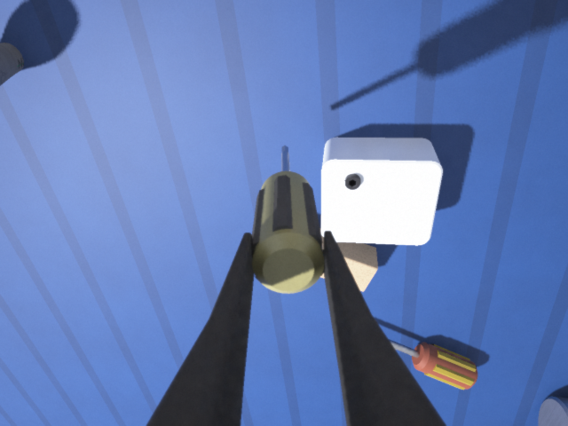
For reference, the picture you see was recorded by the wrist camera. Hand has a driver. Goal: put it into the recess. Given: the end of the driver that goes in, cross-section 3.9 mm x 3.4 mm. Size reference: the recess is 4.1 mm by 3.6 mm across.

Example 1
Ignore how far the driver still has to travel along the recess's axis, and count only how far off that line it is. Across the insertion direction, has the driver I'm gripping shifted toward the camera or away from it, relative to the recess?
It has shifted toward the camera.

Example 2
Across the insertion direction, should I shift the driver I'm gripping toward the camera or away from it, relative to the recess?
I should shift it away from the camera.

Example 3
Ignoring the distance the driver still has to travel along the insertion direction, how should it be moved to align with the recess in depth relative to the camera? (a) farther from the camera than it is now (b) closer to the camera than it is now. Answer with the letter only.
a

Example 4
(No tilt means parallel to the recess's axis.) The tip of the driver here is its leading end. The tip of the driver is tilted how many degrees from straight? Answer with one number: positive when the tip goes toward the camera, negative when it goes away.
-8°

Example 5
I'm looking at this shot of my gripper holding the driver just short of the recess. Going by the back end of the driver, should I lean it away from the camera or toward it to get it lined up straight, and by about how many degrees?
Away from the camera, 8°

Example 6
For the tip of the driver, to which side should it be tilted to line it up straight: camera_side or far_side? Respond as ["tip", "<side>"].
["tip", "camera_side"]

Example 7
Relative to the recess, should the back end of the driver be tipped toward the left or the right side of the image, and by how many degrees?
Toward the left side, 7 degrees

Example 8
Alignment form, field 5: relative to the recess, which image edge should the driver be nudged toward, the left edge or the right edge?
Right edge

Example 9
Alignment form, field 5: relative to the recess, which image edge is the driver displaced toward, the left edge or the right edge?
Left edge
